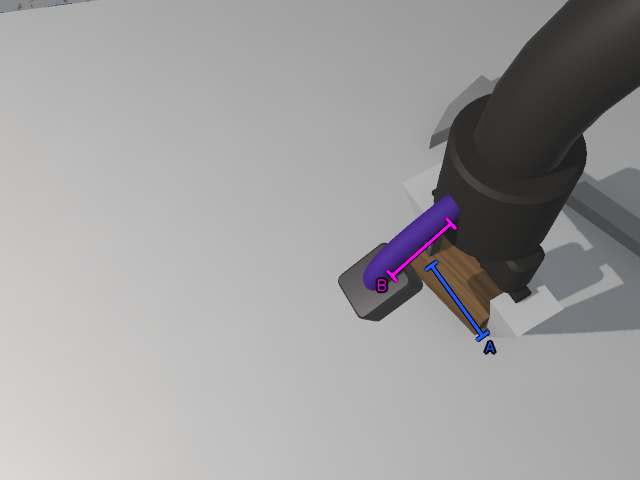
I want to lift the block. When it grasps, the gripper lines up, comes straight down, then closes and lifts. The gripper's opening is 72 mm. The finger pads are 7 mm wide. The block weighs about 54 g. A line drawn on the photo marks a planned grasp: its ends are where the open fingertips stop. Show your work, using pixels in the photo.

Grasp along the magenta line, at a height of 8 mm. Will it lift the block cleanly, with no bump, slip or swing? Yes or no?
Open fingertips: [391, 275] and [451, 223]
Way in: clear.
The fingers overlap it by 21 mm from their tips.
Width at the pads: 36 mm
Once gripped, the pads press on it head-on.
Weight: about 54 g
Center of mass: [457, 277], 41 mm horizontally from the middle of where it's gripped
The pads can hold that.
Answer: Yes
